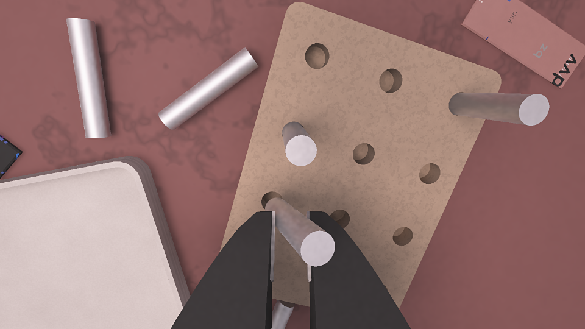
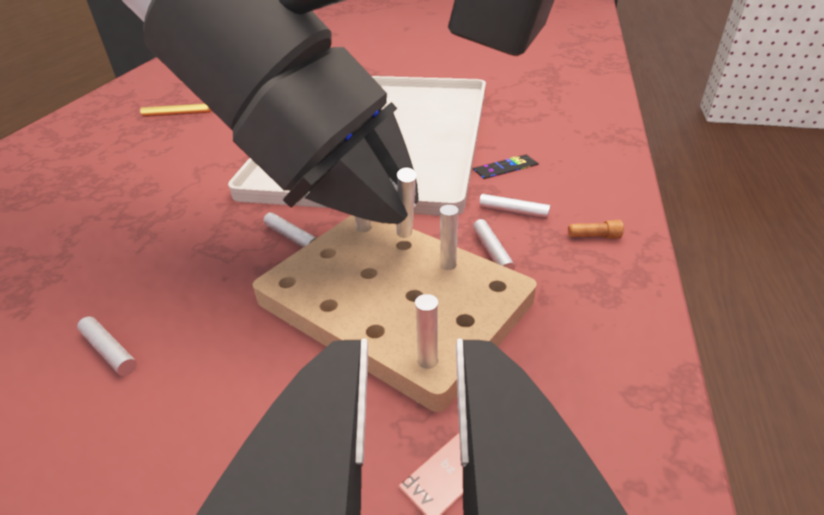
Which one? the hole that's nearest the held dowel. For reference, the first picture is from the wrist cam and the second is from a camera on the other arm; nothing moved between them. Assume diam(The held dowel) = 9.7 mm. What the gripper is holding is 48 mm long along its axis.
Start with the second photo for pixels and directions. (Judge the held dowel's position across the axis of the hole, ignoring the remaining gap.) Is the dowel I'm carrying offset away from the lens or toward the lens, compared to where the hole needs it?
It's offset toward the lens.
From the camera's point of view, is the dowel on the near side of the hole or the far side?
The near side.
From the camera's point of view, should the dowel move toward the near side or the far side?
Toward the far side.
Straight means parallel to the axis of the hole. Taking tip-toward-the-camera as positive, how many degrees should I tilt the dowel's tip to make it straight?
16 degrees
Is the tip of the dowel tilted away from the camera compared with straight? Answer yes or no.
yes
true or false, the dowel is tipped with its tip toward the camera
false
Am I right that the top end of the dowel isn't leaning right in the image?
No
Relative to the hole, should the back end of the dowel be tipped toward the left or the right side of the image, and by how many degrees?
Toward the left side, 4 degrees
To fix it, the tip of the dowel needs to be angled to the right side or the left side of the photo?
It needs to be angled to the right side.
